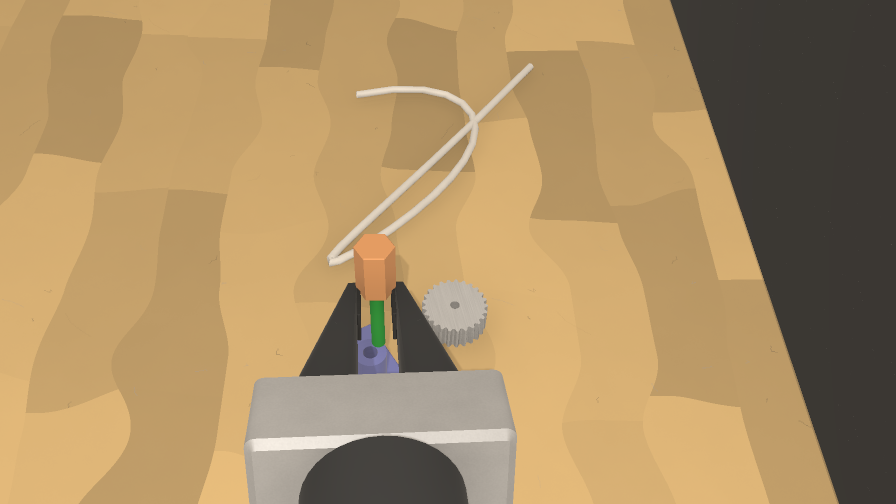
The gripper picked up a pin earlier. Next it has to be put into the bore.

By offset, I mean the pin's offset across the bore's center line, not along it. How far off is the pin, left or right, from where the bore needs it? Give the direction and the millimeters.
5 mm right

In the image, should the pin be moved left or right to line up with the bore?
Left

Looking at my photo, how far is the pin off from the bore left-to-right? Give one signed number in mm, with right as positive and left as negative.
+5 mm

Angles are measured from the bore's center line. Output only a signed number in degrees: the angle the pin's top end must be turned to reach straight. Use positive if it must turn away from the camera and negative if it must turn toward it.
-4

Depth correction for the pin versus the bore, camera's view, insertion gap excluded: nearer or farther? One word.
nearer

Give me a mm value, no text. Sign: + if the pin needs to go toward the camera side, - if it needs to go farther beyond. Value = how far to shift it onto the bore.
6

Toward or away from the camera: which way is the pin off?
Away from the camera
